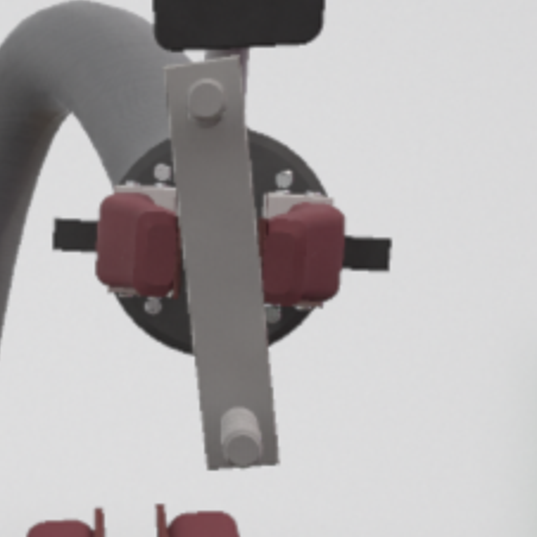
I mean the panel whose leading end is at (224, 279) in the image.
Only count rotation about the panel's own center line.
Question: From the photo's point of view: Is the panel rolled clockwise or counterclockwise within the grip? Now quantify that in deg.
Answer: counterclockwise, 10°

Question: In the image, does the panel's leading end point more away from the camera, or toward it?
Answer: toward

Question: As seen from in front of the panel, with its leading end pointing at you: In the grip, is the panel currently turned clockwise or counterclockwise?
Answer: counterclockwise

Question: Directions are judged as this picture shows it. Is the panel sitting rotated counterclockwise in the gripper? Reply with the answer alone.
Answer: yes

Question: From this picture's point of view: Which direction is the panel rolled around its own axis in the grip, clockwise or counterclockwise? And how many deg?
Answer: counterclockwise, 10°
